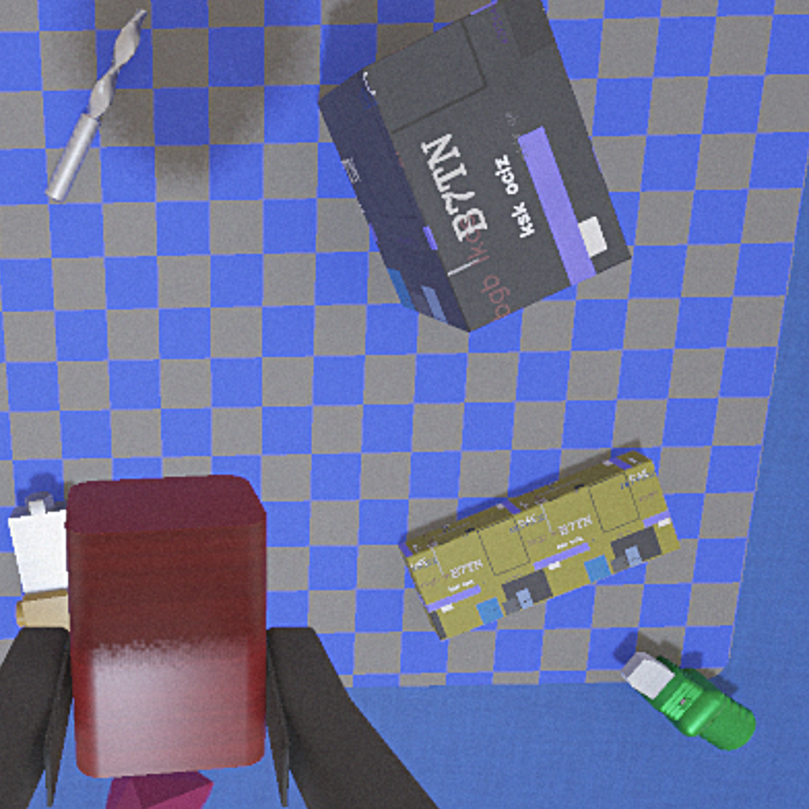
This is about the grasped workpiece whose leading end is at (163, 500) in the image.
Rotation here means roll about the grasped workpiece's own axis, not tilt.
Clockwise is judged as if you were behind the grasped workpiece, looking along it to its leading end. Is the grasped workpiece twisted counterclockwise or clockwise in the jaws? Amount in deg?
5° clockwise
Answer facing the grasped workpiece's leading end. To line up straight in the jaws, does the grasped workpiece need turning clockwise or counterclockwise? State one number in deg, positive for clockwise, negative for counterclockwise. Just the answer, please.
5
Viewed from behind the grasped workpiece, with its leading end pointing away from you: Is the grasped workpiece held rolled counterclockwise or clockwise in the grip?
Clockwise
